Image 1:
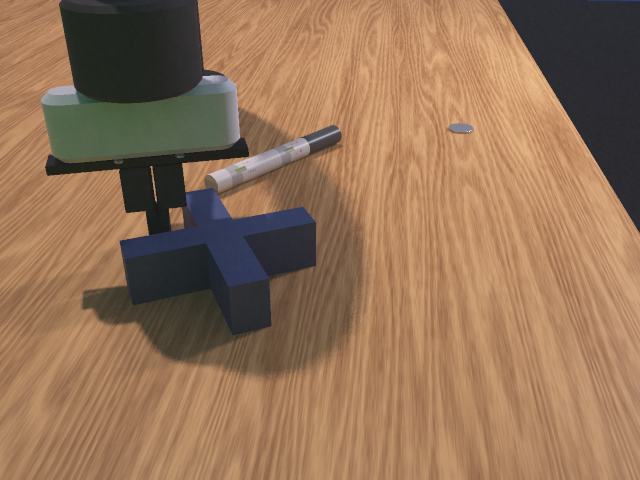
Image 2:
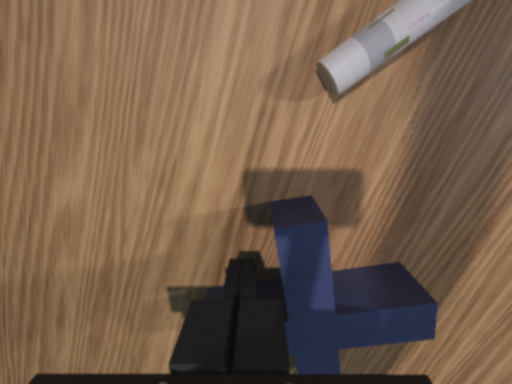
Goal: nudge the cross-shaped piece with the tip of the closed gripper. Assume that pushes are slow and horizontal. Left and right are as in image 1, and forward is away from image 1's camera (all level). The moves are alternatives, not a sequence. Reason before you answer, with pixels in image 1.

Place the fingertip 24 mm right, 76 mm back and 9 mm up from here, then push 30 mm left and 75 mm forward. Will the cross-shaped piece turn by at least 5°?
Center of mass: [221, 253]
Path: [177, 296] to [150, 227]
Looking along the push, its line passes 36 mm left of the center of mass.
Pushing on the left turns it clockwise.
Answer: Yes

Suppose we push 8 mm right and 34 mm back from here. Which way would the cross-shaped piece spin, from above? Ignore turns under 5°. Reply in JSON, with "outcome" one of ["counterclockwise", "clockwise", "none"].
Center of mass: [221, 253]
Path: [161, 239] to [163, 268]
Looking along the push, its line passes 35 mm right of the center of mass.
Pushing on the right turns it counterclockwise.
Answer: {"outcome": "counterclockwise"}

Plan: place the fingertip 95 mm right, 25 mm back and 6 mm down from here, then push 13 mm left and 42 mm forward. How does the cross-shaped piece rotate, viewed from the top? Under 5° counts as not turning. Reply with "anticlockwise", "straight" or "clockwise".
Center of mass: [221, 253]
Path: [314, 268] to [294, 234]
Looking along the push, its line passes 50 mm right of the center of mass.
Pushing on the right turns it counterclockwise.
Answer: anticlockwise

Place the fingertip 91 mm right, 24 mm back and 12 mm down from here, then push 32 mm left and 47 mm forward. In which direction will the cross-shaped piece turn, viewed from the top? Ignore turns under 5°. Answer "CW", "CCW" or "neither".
Center of mass: [221, 253]
Path: [308, 276] to [261, 238]
Looking along the push, its line passes 38 mm right of the center of mass.
Pushing on the right turns it counterclockwise.
Answer: CCW

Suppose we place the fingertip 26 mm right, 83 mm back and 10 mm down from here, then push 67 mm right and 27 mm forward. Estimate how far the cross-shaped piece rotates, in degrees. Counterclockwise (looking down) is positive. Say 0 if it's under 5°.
Center of mass: [221, 253]
Path: [182, 335] to [311, 305]
Looking along the push, its line passes 59 mm right of the center of mass.
Pushing on the right turns it counterclockwise.
Answer: 41
